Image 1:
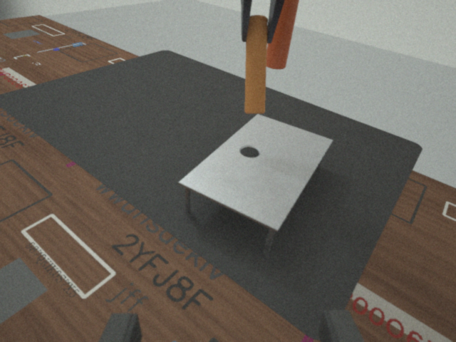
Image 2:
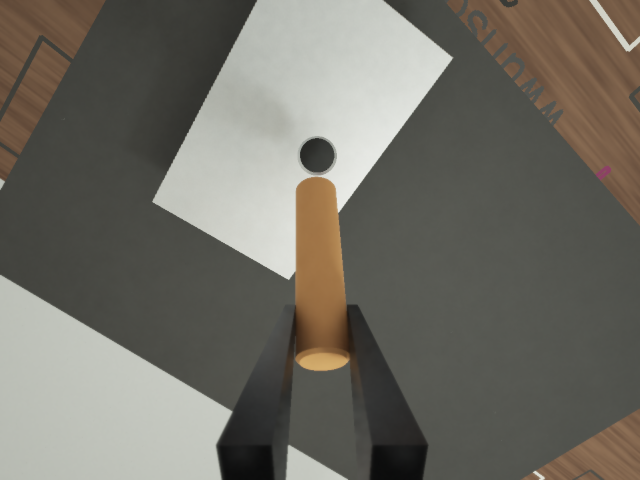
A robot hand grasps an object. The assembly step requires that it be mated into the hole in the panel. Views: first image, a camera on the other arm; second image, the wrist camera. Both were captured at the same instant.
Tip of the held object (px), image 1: (254, 113)
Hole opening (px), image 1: (250, 151)
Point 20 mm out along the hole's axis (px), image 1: (252, 134)
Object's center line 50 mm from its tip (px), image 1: (256, 57)
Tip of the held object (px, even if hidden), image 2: (315, 189)
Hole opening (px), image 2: (317, 156)
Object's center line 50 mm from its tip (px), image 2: (319, 280)
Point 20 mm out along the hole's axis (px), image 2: (316, 165)
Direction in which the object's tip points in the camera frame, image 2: [-0.04, -0.79, 0.62]
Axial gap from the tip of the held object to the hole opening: 38.5 mm
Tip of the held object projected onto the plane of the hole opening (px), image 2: (316, 168)
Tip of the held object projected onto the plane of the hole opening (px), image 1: (249, 147)

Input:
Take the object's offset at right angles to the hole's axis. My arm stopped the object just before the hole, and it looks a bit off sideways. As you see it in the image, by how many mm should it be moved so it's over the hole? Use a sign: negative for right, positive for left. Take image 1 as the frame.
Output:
-1.1 mm

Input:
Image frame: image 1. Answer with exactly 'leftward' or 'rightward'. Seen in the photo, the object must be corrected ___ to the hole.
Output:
rightward

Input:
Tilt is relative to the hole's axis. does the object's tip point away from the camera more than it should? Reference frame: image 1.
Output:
no

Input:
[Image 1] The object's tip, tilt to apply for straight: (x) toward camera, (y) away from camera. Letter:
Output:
y

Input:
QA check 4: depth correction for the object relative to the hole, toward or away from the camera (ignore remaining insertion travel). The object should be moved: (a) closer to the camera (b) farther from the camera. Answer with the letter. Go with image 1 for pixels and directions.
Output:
a

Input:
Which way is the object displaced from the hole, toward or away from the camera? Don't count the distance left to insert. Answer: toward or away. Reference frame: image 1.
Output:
away

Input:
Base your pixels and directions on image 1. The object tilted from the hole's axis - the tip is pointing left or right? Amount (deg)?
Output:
Right, 7°

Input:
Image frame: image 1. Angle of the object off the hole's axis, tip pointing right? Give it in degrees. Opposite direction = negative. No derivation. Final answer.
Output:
7

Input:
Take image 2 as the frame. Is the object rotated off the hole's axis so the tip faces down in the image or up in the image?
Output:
Up

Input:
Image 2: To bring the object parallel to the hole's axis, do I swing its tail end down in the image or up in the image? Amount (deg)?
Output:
Up, 27°
